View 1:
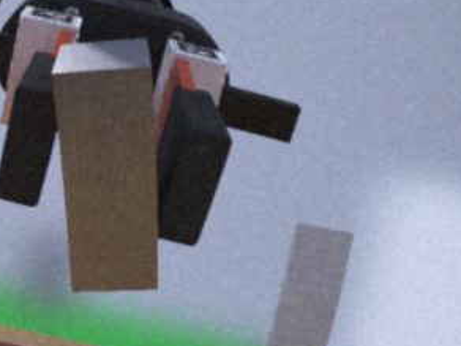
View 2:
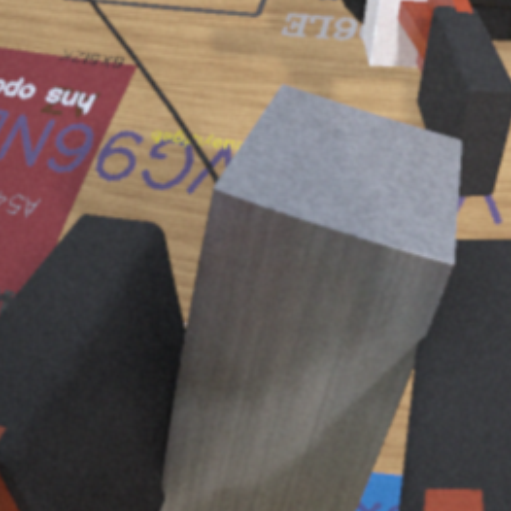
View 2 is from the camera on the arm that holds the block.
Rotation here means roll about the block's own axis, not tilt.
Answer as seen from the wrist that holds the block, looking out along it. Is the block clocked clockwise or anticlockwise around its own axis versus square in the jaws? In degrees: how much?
clockwise, 18 degrees
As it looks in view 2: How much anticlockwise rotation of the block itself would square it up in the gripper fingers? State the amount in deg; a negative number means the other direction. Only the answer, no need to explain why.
18
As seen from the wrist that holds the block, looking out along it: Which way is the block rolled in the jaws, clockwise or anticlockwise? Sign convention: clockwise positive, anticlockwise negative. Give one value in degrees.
18
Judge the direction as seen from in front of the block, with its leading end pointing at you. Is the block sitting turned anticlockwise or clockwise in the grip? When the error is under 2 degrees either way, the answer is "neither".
anticlockwise
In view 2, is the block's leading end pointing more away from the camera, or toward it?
away
